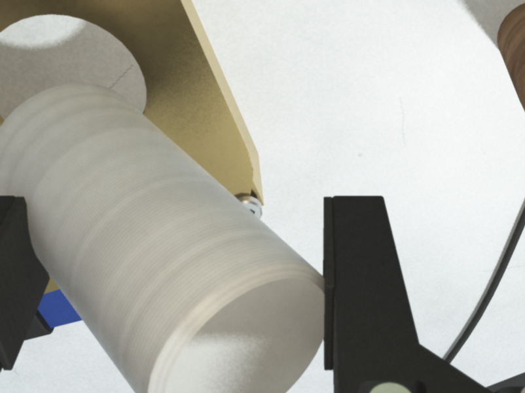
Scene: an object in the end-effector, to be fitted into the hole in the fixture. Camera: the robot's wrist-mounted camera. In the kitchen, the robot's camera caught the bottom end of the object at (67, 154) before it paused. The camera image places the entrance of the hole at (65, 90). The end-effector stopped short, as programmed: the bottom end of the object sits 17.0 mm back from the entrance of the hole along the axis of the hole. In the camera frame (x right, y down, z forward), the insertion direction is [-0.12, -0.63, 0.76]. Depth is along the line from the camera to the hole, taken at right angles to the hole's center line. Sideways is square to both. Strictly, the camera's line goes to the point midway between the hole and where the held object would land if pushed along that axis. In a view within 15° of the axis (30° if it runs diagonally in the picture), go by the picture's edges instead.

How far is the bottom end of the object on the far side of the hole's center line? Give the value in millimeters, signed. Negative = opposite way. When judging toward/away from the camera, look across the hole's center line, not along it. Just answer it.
2
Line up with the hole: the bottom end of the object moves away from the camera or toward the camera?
Toward
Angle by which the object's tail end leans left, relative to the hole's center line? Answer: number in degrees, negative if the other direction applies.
-29
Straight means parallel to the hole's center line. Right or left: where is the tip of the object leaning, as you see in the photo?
left
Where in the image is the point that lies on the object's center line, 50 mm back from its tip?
(226, 330)
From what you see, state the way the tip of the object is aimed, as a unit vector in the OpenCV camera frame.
[-0.62, -0.53, 0.58]
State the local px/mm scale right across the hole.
5.7
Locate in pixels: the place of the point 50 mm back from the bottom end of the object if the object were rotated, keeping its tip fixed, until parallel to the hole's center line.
(8, 385)
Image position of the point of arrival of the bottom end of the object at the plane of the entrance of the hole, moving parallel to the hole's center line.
(80, 105)
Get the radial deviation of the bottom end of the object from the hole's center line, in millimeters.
4 mm
